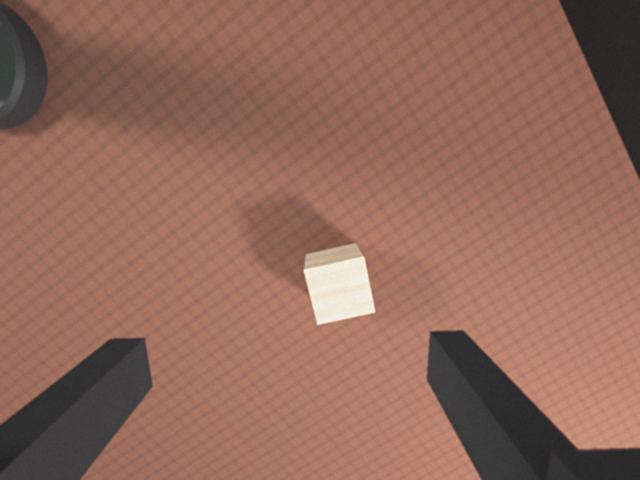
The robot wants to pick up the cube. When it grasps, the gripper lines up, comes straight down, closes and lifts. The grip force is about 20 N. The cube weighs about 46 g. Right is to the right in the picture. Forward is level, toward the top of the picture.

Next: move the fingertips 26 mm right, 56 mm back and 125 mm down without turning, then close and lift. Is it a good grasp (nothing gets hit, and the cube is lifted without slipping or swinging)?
No
